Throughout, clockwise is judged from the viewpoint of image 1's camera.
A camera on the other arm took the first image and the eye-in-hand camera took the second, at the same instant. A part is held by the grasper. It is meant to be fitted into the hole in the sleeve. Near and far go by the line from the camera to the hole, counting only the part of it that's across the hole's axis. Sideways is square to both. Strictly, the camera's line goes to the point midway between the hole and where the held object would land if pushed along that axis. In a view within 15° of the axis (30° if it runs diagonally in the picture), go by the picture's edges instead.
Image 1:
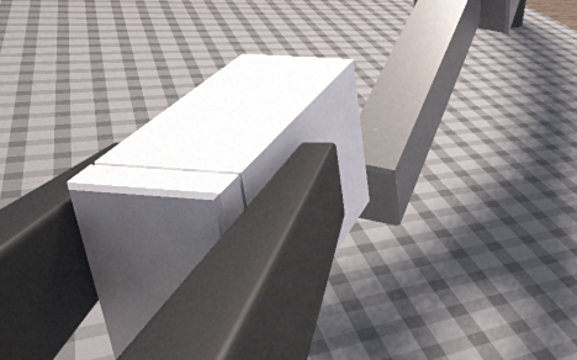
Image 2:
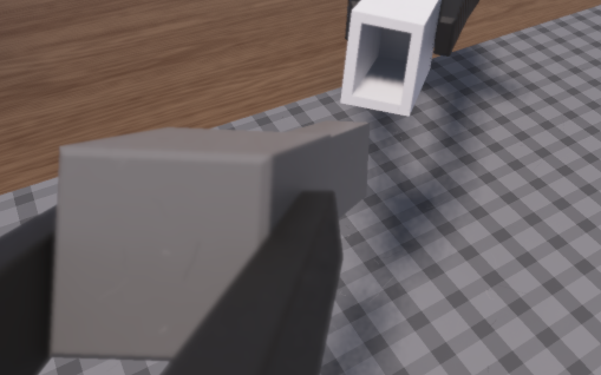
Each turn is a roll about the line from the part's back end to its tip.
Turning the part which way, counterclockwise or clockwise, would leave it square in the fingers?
clockwise
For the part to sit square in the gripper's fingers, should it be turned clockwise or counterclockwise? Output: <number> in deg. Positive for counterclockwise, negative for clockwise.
-3
